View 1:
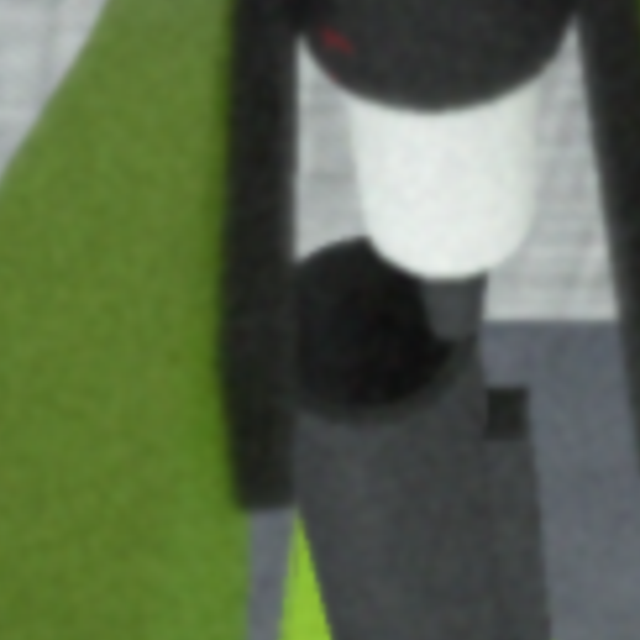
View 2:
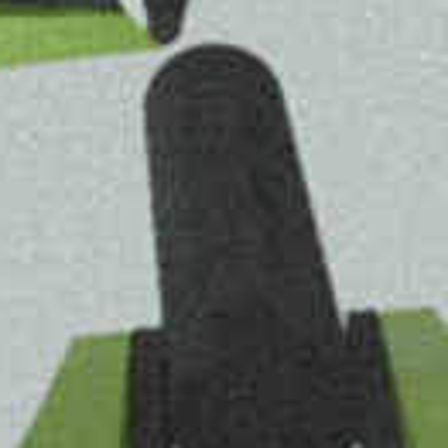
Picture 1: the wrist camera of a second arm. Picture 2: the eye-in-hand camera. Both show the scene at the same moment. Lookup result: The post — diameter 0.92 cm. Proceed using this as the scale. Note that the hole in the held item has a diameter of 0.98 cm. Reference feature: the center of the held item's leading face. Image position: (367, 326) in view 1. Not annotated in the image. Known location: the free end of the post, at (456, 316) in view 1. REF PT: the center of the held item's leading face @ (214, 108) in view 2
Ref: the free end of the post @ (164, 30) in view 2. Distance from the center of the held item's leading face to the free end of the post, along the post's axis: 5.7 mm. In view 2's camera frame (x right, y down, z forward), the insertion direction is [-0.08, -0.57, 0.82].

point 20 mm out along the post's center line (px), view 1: (469, 511)
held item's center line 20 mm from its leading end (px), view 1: (398, 495)
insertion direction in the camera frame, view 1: [0.00, -0.65, -0.76]
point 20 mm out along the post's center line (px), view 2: (162, 136)
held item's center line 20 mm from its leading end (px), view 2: (232, 216)
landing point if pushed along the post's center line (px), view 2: (213, 79)
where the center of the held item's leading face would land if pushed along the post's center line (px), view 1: (360, 265)

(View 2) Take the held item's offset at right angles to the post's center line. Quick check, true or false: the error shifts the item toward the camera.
False

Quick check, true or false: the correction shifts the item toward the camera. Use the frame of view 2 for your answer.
True

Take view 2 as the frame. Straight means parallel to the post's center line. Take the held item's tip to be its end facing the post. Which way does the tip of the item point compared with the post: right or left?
Left

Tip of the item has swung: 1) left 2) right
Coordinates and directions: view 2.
1

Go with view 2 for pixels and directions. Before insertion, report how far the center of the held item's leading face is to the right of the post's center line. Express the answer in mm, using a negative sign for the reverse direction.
4.1

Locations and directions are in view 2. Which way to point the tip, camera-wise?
Toward the camera.

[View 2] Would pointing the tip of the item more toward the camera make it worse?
No
